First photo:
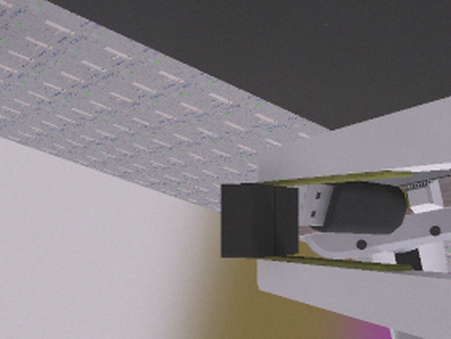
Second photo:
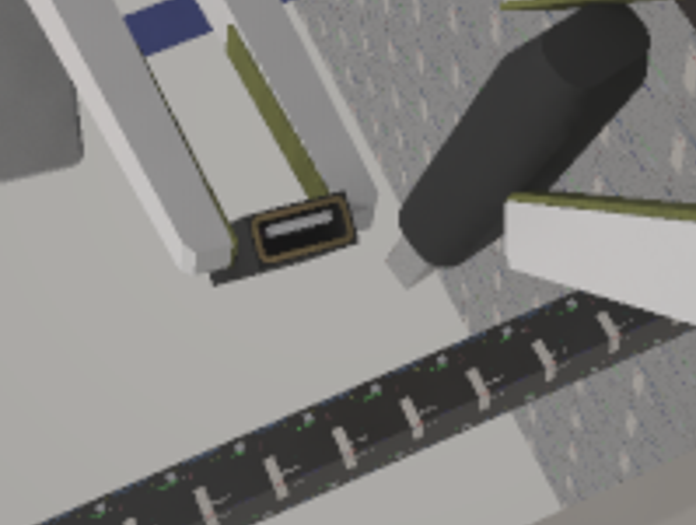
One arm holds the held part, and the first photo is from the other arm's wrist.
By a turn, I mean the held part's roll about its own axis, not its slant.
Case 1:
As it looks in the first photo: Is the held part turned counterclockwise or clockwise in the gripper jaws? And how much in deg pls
clockwise, 31 degrees

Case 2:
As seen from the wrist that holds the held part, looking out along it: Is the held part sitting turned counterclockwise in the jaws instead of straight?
yes

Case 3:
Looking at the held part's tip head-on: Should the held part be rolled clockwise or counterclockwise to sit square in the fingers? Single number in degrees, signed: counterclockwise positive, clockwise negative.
31

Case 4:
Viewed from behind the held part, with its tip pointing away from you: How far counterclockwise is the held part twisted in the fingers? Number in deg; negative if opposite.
31
